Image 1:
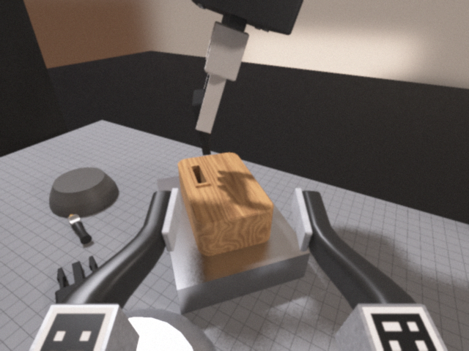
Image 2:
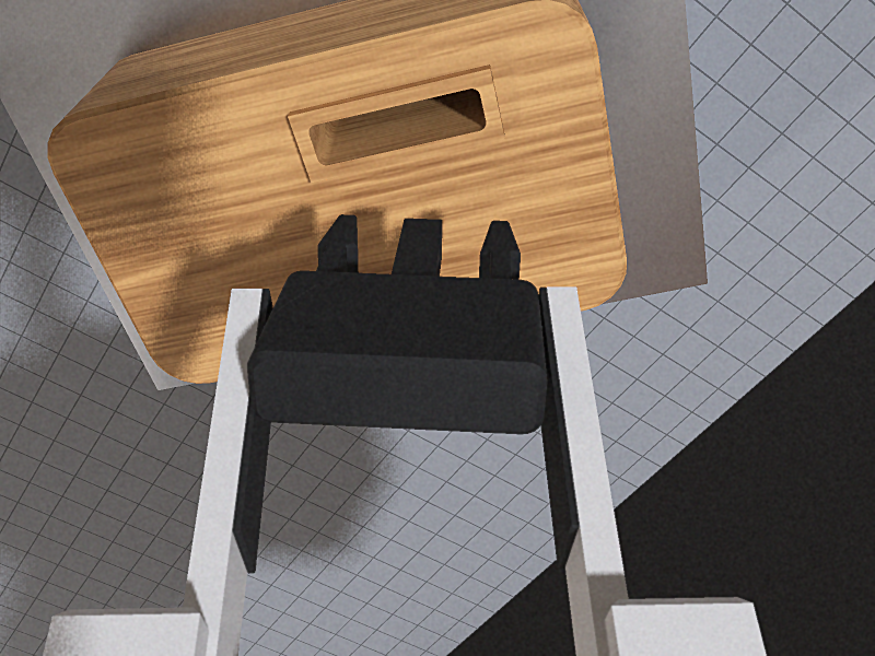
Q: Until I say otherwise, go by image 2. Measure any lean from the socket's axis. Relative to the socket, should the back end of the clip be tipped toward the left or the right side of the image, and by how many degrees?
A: Toward the right side, 3 degrees

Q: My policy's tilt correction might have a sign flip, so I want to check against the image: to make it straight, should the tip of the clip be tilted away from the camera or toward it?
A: The tip should be tilted toward the camera.

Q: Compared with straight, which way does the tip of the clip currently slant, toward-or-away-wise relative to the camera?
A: Away from the camera

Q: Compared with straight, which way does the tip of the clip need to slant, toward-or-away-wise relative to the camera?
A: Toward the camera

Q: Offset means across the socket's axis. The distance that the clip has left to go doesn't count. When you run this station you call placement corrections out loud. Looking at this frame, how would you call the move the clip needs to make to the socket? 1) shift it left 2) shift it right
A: 1

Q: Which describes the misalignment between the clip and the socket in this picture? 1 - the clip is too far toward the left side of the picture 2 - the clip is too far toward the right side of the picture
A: 2

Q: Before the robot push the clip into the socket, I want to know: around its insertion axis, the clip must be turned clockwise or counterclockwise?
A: Counterclockwise

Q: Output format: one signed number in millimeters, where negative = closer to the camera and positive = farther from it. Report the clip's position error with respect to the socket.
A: 8.3

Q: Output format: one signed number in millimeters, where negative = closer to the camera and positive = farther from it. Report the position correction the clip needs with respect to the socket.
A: -8.3

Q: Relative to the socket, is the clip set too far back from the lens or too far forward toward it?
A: Too far back from the lens, 8.3 mm.
